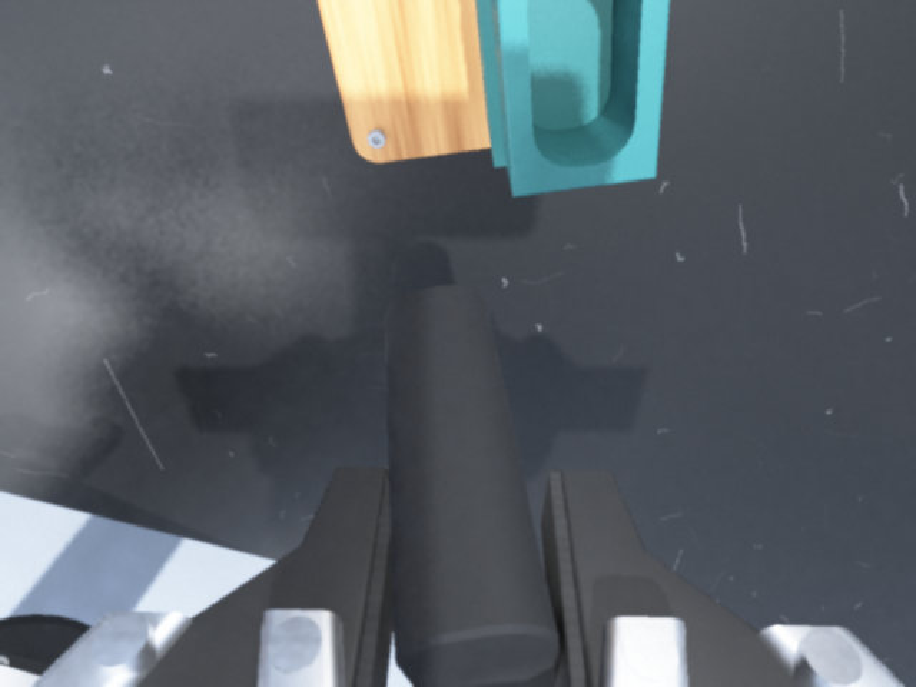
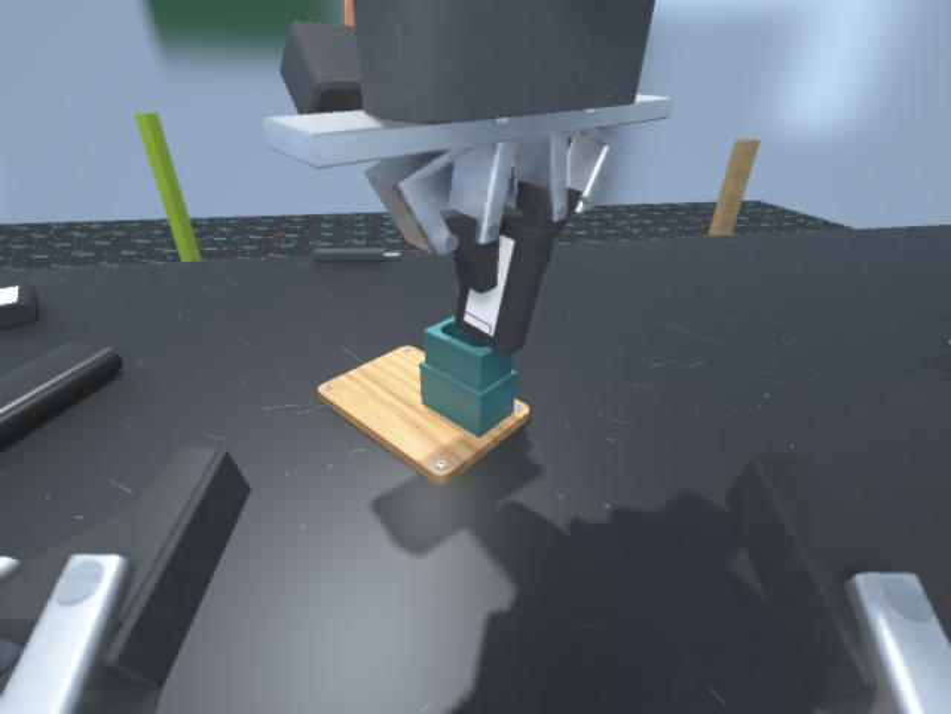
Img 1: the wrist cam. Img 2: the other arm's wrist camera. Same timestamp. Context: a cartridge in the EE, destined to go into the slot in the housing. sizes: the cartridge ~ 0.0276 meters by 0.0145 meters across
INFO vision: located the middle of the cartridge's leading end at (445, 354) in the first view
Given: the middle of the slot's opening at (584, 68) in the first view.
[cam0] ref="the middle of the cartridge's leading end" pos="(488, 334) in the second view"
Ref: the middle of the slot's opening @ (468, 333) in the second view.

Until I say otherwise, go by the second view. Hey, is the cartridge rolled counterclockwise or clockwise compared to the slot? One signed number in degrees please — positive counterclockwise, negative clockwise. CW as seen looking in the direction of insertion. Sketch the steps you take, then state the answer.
Across its tip, its midline runs from (461, 318) to (517, 351)
Matched to the slot, that would run from (462, 318) to (516, 351)
So it's rolled about 1° counterclockwise
Answer: 1
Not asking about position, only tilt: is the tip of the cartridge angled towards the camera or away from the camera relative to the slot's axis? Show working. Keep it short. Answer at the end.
If it were straight, the cartridge would be seen about 62° from end-on
It's seen about 61° from end-on
Its tail end leans 62 - 61 = 1° towards the camera, so its tip points away from the camera
Answer: Away
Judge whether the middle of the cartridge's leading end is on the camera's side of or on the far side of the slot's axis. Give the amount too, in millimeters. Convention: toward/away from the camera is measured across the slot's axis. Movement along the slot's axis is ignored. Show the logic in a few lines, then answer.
The second view: tip at (488, 334), slot at (468, 333)
The first view: tip at (445, 354), slot at (584, 68)
Let g be the gap along the axis, d the offset away from the second view's camera, and s the offset to the right in the second view
s ≈ 8.2 mm
In the second view it looks -0.1 mm out along the axis: 0.88 g + 0.47 d - 0.01 s = -0.1
In the first view it looks -37.9 mm across the axis (right is positive): 1.0 d + 0.1 s = -37.9
Solving: g = 20.7 mm, d = -38.7 mm
Answer: Camera's side, 38.7 mm
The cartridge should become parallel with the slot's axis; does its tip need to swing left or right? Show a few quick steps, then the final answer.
Tip at (488, 334)
30 mm back along its center line: (505, 256)
If it were straight, that would be at (491, 253)
The difference has a component of 14.0 px right
At about 3.05 px/mm, that's 14.0 / 3.05 = 4.6 mm
Its tail end leans asin(4.6 / 30) = 9° that way, so its tip points left
Answer: Right
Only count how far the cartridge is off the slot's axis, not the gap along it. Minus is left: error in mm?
8.2 mm
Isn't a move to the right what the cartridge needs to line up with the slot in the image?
No
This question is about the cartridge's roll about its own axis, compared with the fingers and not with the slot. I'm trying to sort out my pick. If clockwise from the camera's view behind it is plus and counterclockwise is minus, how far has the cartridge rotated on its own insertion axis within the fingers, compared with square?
-8°
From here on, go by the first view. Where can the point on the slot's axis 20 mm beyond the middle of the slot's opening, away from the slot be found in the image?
(617, 113)
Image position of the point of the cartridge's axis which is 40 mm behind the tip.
(482, 642)
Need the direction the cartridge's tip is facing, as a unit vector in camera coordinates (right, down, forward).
[-0.11, -0.71, 0.69]
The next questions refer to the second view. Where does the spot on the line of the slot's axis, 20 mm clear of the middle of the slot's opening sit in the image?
(468, 293)
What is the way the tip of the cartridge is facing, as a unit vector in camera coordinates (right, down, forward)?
[-0.17, 0.83, 0.54]
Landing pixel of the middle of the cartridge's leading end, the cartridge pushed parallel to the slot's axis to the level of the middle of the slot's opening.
(486, 381)
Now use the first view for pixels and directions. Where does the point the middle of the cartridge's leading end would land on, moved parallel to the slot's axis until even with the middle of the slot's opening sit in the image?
(445, 280)
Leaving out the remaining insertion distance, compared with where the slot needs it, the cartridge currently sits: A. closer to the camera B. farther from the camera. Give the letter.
B
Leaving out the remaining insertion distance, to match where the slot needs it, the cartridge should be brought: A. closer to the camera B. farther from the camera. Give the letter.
A
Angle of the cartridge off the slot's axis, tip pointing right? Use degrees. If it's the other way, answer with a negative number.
-3
